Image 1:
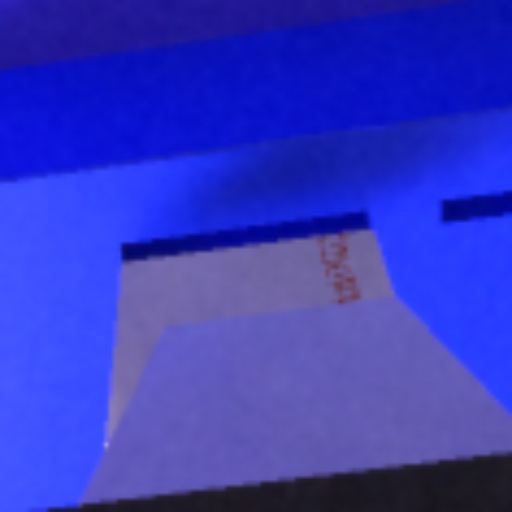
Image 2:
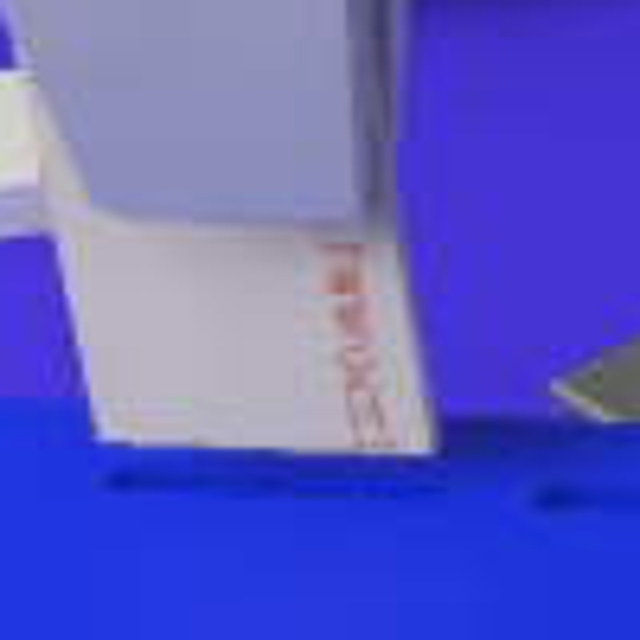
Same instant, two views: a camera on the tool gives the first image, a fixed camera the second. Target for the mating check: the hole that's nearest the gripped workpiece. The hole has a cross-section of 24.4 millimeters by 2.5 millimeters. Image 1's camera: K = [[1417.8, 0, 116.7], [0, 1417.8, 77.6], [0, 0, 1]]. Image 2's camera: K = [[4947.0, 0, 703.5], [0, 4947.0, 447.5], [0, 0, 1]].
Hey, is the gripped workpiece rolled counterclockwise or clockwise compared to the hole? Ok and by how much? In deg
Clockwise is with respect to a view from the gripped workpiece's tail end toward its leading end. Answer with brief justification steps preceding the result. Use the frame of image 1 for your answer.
Across its leading end, its midline runs from [123, 271] to [374, 238]
Matched to the hole, that would run from [123, 271] to [374, 238]
So it's rolled about 0°
So: 0 deg
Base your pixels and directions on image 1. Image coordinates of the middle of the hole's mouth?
[244, 238]
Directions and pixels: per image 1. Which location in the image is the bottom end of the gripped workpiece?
[247, 255]
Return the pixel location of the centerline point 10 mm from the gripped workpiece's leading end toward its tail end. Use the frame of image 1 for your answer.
[253, 303]
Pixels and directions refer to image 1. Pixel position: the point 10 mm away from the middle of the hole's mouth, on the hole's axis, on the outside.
[250, 284]
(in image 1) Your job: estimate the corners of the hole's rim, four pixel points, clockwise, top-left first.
[119, 244], [369, 210], [371, 233], [123, 266]
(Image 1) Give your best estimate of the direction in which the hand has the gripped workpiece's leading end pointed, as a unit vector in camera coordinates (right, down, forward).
[0.04, -0.31, 0.95]
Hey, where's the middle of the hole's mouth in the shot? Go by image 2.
[276, 485]
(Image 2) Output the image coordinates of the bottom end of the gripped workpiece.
[269, 442]
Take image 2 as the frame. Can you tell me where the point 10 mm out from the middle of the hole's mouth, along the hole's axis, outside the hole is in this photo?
[252, 365]
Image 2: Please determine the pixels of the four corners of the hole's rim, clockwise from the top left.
[115, 468], [449, 482], [439, 503], [104, 488]
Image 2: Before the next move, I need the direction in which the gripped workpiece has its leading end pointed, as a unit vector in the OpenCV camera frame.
[0.11, 0.82, 0.56]
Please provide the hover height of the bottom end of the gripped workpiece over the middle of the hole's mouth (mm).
3.7 mm
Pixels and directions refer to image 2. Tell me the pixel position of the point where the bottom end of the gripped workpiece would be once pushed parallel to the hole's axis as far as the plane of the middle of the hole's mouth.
[277, 485]
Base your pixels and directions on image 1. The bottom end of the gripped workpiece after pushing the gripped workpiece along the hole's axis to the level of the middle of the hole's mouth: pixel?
[246, 238]
